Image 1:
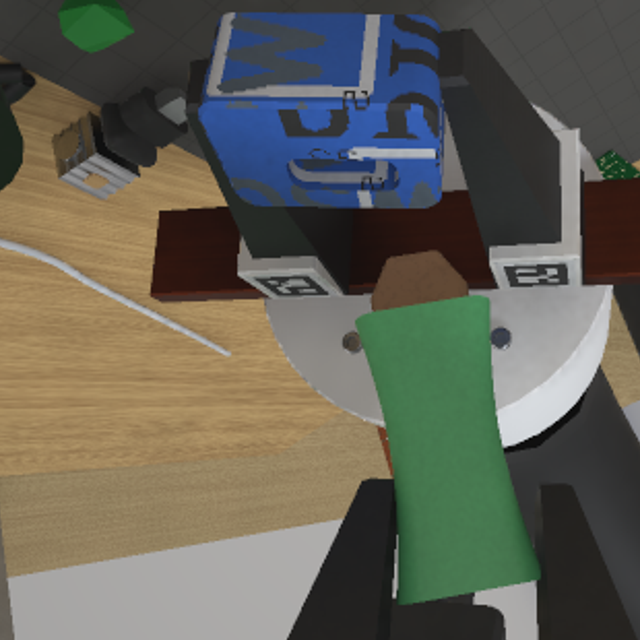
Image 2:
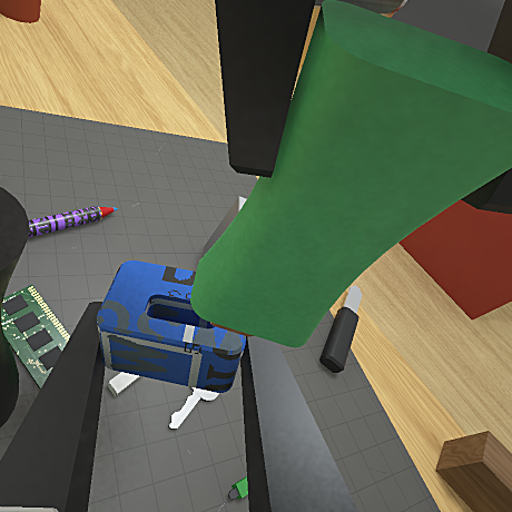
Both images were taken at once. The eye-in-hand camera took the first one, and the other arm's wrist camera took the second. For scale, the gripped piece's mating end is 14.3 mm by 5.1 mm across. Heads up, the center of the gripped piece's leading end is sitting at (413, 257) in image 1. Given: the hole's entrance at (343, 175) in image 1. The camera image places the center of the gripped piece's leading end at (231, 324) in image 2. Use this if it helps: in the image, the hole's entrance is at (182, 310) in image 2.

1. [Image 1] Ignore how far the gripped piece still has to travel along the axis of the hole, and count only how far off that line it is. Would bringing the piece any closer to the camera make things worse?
No
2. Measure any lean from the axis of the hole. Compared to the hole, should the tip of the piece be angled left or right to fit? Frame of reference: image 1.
Right.
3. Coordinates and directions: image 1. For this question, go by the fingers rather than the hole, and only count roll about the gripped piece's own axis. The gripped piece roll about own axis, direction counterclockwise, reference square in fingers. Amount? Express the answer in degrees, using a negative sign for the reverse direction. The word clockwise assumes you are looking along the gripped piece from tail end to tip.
-1
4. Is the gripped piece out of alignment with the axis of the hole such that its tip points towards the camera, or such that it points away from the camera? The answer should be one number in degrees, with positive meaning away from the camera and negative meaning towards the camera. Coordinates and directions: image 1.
-7
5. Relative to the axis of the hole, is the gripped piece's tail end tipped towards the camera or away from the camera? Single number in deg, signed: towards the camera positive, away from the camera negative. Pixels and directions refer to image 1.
-7
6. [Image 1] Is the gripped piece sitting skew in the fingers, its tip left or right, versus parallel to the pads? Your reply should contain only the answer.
left
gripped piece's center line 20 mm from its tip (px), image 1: (435, 386)
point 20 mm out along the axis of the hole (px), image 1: (330, 298)
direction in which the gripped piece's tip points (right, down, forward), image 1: [-0.17, -0.96, 0.22]
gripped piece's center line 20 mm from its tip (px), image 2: (280, 261)
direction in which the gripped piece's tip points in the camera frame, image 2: [-0.23, 0.61, 0.76]
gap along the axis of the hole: 8.6 mm
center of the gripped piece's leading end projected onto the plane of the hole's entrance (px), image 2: (224, 351)
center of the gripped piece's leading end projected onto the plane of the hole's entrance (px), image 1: (415, 209)
